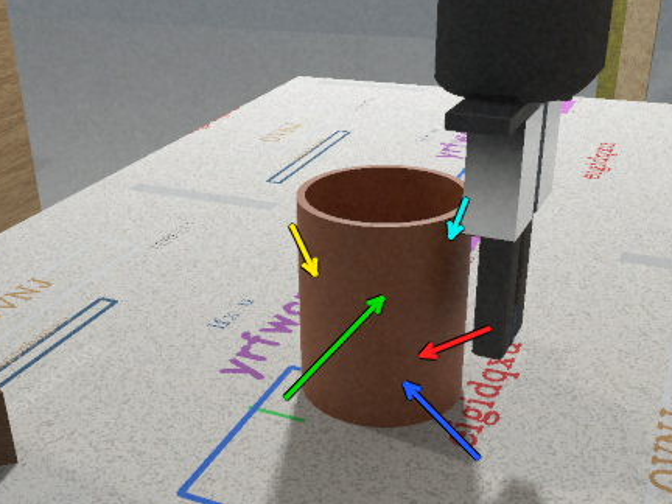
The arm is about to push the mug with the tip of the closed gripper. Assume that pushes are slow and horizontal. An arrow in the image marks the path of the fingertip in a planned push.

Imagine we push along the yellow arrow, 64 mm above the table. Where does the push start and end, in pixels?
From (292, 226) to (314, 273)

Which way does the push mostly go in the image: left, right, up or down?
down

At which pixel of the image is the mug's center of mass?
(388, 297)

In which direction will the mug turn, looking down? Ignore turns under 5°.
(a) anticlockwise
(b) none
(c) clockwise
a
